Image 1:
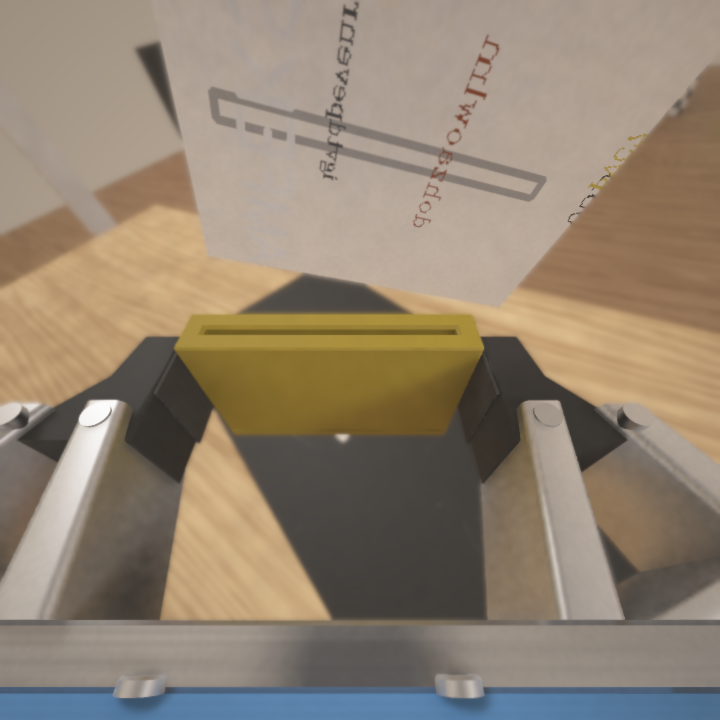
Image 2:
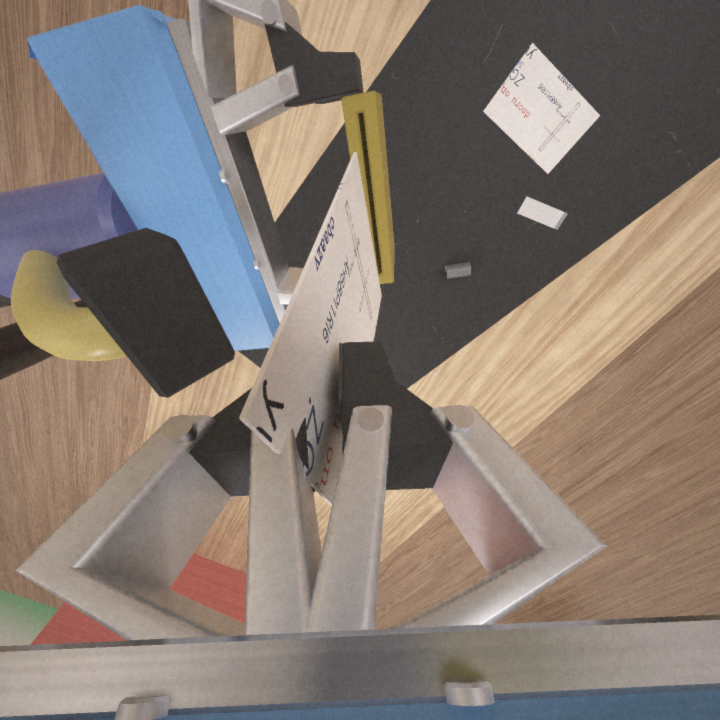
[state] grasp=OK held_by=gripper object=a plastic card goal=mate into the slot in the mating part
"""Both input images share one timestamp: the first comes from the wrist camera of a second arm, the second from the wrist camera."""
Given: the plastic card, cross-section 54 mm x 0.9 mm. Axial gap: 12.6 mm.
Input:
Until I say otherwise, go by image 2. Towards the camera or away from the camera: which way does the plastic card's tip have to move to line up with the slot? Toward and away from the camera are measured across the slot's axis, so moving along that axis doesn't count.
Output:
towards
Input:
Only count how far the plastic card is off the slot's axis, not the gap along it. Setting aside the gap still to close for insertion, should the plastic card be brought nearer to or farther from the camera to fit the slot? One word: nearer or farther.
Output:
nearer
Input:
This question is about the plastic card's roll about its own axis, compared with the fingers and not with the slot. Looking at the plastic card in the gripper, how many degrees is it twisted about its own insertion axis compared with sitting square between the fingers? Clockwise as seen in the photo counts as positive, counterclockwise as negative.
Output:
-10°
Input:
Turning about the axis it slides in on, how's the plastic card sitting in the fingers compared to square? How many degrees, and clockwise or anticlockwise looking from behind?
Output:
10 degrees anticlockwise
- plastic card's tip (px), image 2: (370, 237)
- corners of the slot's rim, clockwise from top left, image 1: (207, 327), (453, 327), (455, 332), (205, 332)
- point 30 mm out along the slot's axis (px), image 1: (314, 177)
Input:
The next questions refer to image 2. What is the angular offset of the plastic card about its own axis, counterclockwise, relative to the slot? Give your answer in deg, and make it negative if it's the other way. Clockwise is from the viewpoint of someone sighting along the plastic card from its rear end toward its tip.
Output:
0
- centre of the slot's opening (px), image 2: (371, 205)
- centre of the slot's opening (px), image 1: (330, 329)
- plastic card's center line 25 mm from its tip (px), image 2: (359, 281)
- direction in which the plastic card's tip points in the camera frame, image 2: [0.16, -0.79, 0.59]
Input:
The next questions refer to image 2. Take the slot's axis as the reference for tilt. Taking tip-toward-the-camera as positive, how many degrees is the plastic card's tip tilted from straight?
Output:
14 degrees
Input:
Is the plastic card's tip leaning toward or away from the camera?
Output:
It's leaning toward the camera.
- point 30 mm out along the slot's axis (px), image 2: (364, 230)
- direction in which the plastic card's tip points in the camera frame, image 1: [-0.22, 0.54, 0.81]
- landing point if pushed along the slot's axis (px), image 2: (372, 226)
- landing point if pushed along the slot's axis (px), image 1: (365, 331)
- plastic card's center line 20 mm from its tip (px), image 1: (401, 168)
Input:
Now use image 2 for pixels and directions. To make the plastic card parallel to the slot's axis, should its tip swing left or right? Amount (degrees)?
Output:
1° left
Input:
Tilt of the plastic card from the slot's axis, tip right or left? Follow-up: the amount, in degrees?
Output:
1° right
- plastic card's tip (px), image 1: (365, 283)
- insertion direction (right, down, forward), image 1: [0.00, 0.64, 0.77]
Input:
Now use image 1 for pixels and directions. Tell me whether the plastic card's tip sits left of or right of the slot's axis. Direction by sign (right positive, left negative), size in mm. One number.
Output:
+7.4
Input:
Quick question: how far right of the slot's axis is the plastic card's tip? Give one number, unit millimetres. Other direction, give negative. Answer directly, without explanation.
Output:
+7.4
